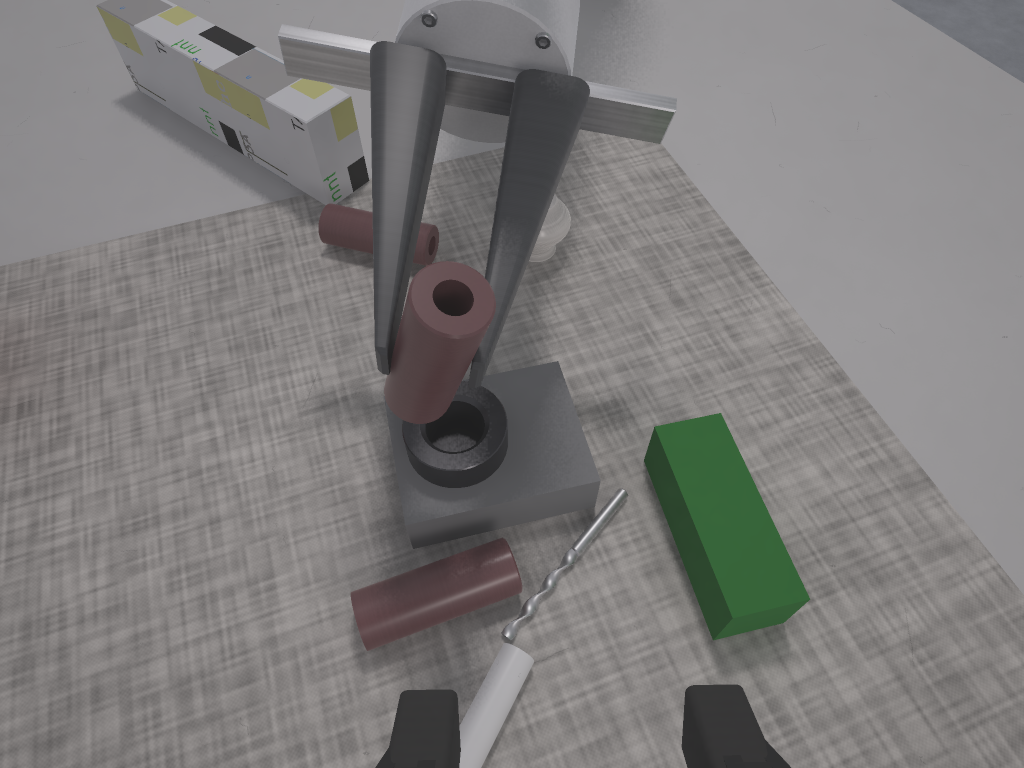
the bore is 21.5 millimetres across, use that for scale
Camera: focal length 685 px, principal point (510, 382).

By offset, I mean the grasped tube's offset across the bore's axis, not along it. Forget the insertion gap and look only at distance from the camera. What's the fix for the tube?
Move it away from the camera.
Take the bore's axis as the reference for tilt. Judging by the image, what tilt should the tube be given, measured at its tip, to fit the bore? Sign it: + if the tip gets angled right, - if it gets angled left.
13.0°
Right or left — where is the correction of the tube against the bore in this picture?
Right
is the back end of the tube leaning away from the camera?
no
